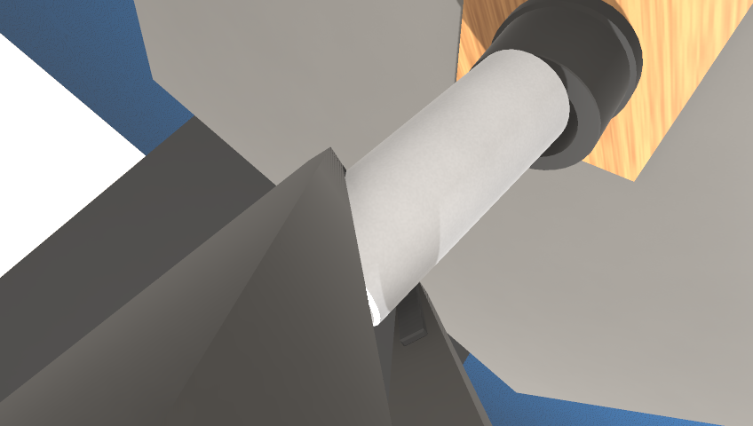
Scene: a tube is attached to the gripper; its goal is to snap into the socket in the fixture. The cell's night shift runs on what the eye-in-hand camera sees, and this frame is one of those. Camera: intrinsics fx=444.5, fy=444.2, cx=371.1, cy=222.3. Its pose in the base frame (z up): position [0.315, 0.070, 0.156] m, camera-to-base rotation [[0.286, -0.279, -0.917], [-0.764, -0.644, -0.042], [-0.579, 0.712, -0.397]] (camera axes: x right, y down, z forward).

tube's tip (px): (517, 100)
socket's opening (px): (524, 116)
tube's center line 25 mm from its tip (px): (474, 141)
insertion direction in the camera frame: [0.58, -0.71, 0.40]
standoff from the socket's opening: 2.7 mm
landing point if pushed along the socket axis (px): (521, 96)
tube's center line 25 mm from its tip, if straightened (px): (482, 148)
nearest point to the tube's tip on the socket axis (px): (520, 121)
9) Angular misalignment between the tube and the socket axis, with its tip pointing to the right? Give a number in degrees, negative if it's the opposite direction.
8.0
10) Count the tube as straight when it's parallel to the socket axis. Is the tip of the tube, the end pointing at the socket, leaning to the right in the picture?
Yes
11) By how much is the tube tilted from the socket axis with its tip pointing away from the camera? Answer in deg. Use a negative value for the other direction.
1.0
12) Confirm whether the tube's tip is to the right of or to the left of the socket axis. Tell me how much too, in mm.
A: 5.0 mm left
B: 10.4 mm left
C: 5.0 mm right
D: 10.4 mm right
A
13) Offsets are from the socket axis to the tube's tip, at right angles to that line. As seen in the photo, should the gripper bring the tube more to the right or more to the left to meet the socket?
It should bring it more to the right.
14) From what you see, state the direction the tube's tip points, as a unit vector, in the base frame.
[0.01, -0.14, -0.99]
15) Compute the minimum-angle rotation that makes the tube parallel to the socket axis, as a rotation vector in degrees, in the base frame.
[8, 0, 0]
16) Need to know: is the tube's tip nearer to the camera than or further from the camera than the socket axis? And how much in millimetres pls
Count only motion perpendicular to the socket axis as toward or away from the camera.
7.0 mm nearer
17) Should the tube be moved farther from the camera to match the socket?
Yes
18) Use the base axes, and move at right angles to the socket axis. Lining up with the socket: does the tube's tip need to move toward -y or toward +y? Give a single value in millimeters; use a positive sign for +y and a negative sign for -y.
-6.1
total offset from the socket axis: 8.6 mm
